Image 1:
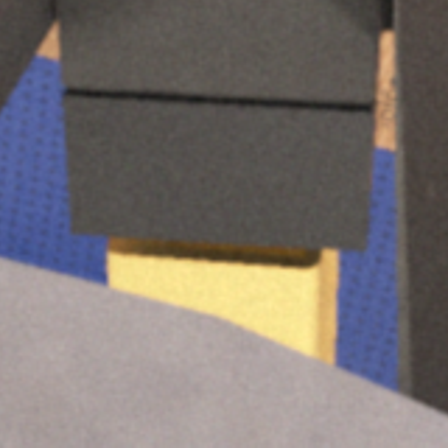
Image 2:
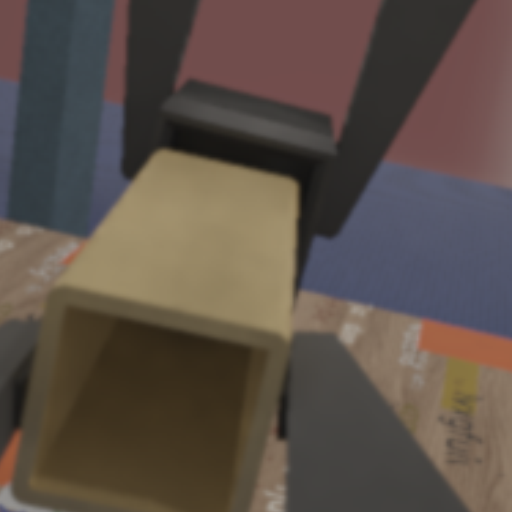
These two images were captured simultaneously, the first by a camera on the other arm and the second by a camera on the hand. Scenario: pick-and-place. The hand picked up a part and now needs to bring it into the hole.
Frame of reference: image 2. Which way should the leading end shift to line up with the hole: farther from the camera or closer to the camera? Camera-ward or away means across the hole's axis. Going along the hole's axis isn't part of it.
closer
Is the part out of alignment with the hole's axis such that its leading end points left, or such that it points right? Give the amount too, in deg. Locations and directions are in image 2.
0 deg
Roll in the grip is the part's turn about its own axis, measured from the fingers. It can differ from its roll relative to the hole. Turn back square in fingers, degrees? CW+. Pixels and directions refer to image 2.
-11°
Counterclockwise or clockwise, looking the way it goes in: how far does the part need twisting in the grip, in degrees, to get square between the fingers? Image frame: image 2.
counterclockwise, 11 degrees
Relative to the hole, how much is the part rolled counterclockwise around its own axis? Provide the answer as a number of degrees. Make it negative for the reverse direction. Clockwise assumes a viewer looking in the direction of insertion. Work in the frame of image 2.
1
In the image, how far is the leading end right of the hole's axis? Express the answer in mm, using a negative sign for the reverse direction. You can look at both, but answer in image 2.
-2
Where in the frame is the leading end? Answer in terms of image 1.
(232, 185)
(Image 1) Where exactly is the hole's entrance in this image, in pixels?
(243, 144)
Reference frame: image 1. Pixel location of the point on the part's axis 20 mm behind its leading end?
(233, 292)
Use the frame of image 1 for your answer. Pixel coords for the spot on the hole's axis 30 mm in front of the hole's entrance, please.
(244, 307)
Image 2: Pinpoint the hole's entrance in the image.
(226, 217)
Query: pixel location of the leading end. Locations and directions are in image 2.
(211, 233)
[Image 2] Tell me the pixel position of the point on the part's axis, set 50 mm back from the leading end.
(182, 320)
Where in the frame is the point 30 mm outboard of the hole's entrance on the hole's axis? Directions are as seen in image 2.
(213, 259)
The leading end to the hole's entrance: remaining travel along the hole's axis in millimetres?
9 mm
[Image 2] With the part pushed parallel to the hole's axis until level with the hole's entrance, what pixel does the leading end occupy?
(215, 222)
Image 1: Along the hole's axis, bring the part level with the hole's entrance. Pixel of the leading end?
(232, 136)
